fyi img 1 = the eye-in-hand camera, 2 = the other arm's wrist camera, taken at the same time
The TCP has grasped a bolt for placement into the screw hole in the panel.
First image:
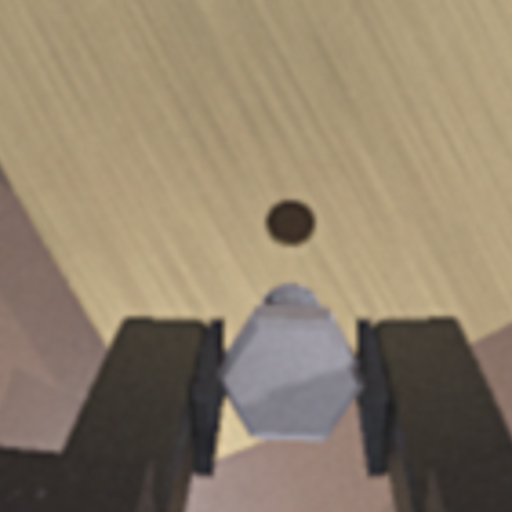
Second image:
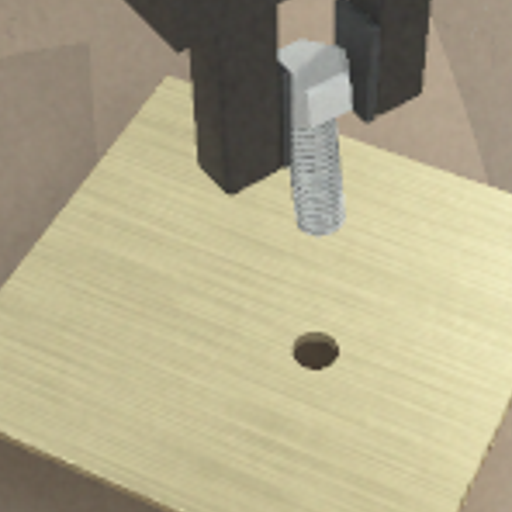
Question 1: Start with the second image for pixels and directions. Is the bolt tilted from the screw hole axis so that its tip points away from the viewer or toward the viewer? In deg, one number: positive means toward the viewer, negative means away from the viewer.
7

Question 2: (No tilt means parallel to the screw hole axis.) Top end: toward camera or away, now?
away

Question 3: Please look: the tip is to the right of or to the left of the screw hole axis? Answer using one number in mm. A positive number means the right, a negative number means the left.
0.6

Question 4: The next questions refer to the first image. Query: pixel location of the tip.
(290,311)

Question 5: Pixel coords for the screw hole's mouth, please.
(290,223)

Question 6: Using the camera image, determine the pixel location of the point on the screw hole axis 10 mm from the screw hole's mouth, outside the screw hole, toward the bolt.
(290,238)

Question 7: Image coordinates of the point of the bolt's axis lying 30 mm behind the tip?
(290,366)

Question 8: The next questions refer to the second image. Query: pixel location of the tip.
(321,220)

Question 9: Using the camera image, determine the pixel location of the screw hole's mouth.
(315,350)

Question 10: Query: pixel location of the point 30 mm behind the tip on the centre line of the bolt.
(307,96)

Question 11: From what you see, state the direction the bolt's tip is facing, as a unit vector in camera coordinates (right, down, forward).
[0.11, 0.69, 0.72]

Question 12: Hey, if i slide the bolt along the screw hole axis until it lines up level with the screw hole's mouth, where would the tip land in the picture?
(317,353)

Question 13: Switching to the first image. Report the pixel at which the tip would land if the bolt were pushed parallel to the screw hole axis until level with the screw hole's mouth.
(290,228)

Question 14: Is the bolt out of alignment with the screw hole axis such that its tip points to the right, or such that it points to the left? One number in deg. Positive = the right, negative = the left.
0

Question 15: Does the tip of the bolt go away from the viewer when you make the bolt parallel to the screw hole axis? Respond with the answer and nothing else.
No

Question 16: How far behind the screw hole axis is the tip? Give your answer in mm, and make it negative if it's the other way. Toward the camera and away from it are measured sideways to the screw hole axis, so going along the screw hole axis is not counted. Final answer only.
1.0
